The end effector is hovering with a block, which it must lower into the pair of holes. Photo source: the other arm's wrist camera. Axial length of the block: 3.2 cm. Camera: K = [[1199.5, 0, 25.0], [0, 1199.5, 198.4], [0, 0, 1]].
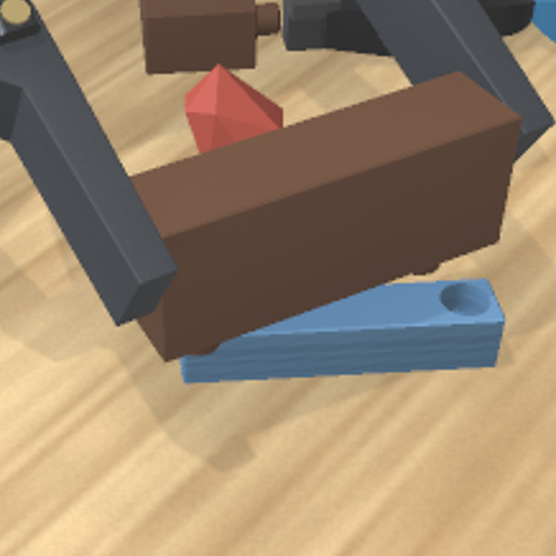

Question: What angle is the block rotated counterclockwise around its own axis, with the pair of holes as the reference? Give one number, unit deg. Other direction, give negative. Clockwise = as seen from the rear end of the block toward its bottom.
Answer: 22
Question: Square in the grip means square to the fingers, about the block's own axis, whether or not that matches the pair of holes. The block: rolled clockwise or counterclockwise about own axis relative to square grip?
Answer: clockwise
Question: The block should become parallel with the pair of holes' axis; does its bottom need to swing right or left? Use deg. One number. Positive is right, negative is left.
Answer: 0
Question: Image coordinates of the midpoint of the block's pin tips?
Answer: (310, 301)
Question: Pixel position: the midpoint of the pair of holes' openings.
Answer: (337, 306)
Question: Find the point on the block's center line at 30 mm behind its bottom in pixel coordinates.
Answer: (319, 158)
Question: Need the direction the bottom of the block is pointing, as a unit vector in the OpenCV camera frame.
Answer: [0.10, 0.78, 0.62]
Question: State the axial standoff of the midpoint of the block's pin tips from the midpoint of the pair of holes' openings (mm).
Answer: 1.1 mm
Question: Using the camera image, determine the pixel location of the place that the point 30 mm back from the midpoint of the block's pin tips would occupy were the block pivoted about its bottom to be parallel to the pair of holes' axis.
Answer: (321, 156)
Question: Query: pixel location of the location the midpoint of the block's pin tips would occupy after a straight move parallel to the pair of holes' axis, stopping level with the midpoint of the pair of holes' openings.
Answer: (309, 306)
